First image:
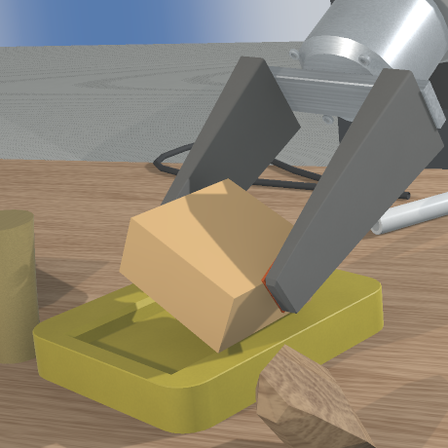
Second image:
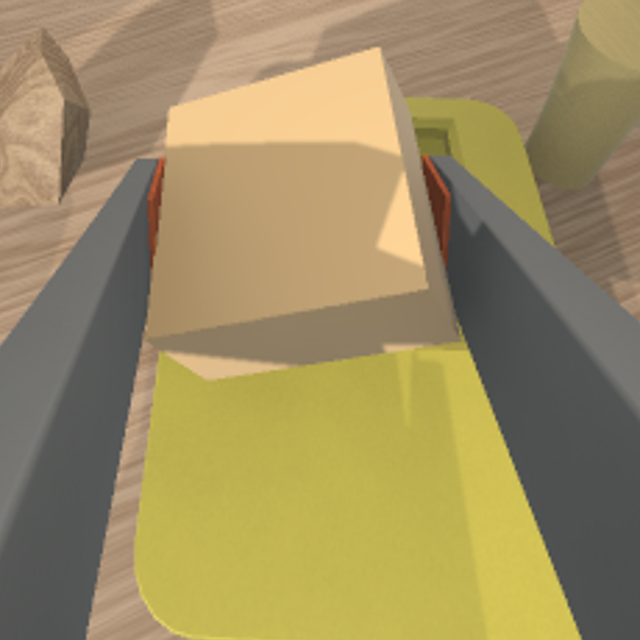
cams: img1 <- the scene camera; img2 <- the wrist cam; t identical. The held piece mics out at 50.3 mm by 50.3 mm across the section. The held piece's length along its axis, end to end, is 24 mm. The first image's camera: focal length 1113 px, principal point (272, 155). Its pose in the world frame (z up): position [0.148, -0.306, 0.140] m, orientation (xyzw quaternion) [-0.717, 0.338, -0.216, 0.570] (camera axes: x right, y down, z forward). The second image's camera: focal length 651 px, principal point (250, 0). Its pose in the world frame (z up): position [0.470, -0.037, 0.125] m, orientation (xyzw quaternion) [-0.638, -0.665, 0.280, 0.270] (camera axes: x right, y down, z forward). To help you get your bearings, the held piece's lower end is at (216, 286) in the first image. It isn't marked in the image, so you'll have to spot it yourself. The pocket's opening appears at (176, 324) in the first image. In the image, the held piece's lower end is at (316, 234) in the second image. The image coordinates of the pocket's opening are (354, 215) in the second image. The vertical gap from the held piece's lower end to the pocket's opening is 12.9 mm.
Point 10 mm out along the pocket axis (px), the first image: (174, 298)
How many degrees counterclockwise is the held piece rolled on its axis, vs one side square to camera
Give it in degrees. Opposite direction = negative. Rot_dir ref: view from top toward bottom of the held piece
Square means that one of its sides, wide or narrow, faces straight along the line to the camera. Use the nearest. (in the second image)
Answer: -32
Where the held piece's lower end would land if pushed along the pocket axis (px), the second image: (312, 260)
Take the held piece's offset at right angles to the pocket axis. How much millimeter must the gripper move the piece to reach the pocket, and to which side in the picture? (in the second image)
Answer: 7 mm to the right
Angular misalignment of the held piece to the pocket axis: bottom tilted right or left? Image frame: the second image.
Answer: Right
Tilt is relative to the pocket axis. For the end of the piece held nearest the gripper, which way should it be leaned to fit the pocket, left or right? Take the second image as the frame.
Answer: right
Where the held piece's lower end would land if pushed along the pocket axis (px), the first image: (219, 319)
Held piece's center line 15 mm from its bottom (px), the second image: (290, 202)
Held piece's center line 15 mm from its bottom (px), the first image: (225, 254)
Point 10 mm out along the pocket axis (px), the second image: (358, 194)
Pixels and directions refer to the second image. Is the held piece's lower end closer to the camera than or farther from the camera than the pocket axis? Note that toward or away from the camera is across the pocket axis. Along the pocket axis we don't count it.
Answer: Closer
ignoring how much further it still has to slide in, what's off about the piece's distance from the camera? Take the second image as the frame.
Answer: it's too close
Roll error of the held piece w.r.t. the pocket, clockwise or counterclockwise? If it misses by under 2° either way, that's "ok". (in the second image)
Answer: Counterclockwise
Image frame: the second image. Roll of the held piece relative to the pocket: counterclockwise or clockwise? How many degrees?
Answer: 3° counterclockwise
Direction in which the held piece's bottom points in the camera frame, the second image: [0.41, 0.66, 0.63]
